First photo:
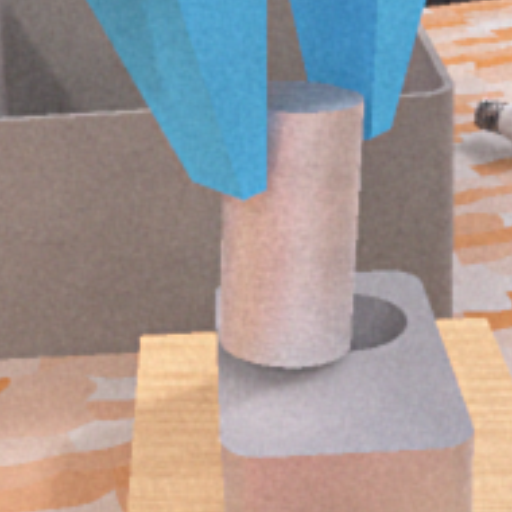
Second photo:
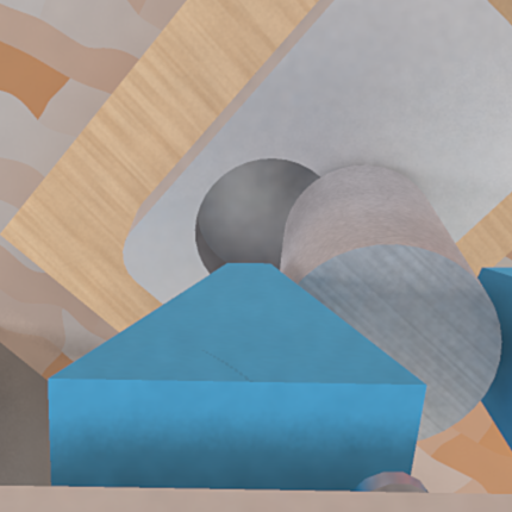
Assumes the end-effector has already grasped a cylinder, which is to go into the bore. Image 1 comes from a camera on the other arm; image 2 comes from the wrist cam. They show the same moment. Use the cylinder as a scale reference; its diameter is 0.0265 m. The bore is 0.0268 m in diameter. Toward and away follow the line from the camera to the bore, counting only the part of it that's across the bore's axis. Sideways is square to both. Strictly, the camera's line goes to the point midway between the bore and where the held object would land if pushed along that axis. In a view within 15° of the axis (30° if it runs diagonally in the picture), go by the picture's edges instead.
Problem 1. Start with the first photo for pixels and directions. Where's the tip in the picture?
(284, 340)

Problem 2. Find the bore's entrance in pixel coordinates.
(342, 321)

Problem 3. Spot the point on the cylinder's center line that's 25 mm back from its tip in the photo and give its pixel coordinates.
(289, 223)

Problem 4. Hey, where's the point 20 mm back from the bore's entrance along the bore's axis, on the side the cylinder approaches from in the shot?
(340, 233)

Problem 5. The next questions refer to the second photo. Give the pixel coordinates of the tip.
(358, 239)

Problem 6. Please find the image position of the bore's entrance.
(267, 231)

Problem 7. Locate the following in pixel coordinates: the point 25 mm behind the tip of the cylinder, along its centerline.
(368, 282)

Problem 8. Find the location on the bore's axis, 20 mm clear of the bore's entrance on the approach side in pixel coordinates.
(275, 264)

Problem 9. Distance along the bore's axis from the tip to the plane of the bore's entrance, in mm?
1.6 mm

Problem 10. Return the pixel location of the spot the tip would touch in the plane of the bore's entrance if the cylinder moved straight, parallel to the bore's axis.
(357, 236)

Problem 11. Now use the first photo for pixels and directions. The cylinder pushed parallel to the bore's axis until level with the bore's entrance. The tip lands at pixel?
(285, 347)

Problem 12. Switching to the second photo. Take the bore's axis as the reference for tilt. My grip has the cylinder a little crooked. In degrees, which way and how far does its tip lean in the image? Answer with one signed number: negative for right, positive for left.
-6°

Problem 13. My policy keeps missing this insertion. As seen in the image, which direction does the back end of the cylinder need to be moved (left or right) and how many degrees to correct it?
Right, 6 degrees

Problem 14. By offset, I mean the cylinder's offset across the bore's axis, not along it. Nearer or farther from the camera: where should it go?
nearer

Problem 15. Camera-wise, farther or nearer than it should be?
Farther

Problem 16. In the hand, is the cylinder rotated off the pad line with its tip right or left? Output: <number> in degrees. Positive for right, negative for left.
12

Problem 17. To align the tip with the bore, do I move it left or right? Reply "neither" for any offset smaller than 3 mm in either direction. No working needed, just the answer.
Left

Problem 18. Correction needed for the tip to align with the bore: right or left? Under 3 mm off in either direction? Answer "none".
Left

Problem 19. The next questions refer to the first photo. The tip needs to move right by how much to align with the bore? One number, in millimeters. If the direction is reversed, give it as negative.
12.0

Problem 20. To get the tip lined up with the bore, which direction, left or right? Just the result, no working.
Right
